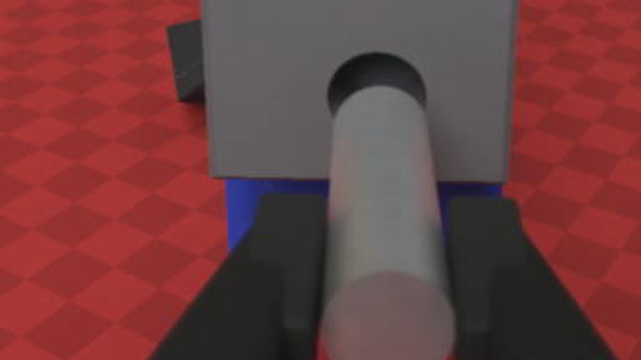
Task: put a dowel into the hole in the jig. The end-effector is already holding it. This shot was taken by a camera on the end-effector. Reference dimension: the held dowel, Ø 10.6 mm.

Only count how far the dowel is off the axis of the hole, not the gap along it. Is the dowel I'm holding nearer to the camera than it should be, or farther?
It's nearer than it should be.
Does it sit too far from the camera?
No.
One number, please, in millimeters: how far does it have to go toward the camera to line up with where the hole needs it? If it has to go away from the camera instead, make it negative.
-1.5 mm
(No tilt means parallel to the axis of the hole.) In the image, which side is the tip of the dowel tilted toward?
Left
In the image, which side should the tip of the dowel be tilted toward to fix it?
Right
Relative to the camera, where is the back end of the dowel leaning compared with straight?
Toward the camera
